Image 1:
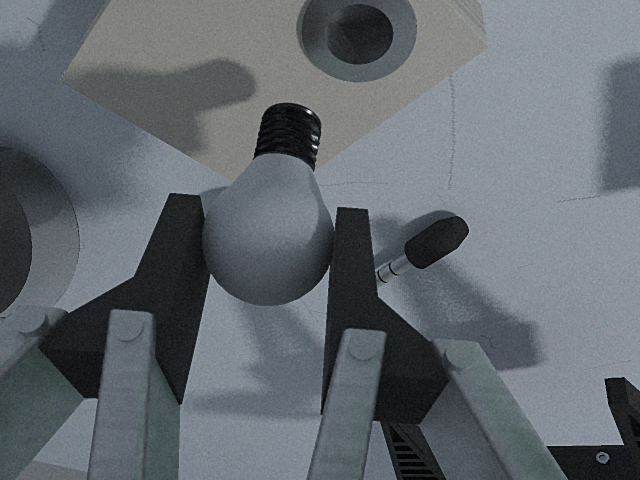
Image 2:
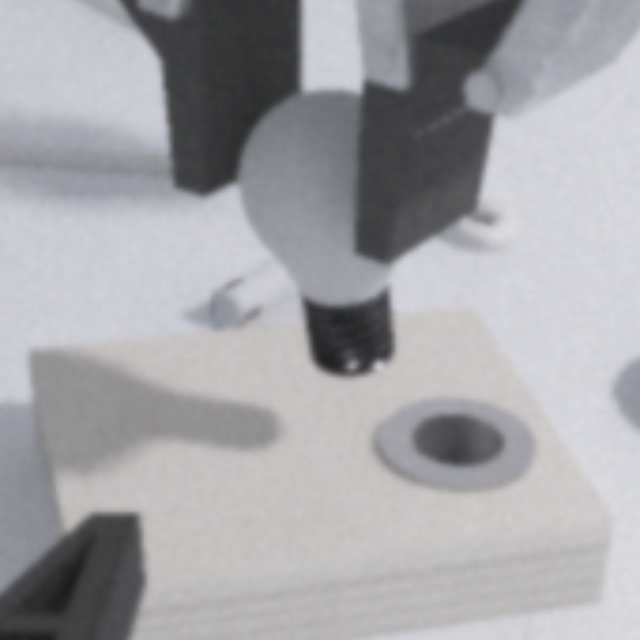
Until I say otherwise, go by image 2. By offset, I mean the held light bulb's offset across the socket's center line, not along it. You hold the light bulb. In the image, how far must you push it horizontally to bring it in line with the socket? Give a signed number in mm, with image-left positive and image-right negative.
-17.6 mm

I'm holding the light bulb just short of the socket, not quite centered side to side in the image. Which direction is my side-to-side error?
Leftward.

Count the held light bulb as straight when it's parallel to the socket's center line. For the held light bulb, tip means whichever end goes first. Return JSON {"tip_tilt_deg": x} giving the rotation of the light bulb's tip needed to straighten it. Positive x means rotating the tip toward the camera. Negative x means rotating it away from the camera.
{"tip_tilt_deg": 5}

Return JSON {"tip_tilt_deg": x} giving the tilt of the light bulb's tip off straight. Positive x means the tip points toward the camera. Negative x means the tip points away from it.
{"tip_tilt_deg": -5}

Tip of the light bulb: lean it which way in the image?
Left

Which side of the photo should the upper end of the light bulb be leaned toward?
The right.

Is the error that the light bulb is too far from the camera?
No

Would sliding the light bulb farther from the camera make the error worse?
No

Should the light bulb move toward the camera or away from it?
away
